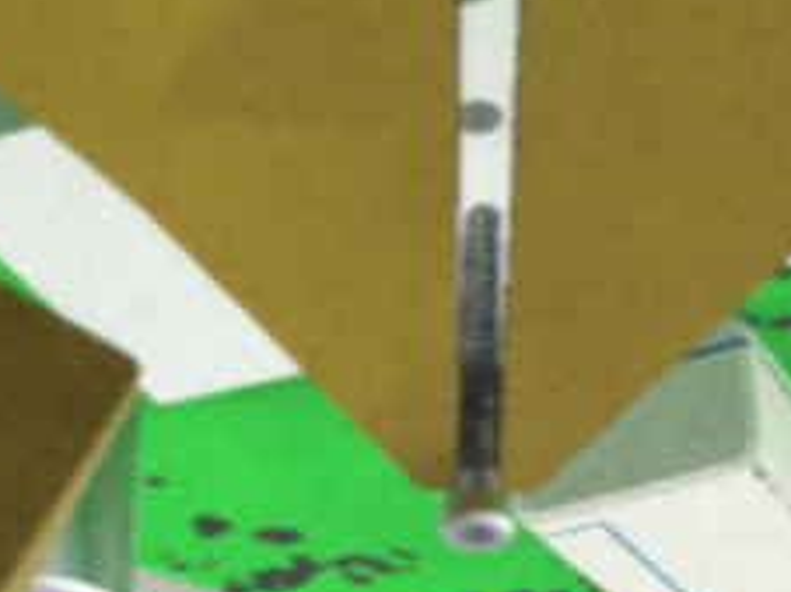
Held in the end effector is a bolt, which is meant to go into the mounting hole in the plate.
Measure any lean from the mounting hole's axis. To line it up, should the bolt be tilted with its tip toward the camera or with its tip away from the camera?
Tilt it 3° with its tip toward the camera.
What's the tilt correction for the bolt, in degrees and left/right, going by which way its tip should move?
3° left
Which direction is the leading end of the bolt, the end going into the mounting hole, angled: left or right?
right
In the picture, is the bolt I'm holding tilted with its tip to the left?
No
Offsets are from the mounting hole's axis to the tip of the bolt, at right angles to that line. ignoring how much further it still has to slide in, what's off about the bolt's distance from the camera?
it's too close
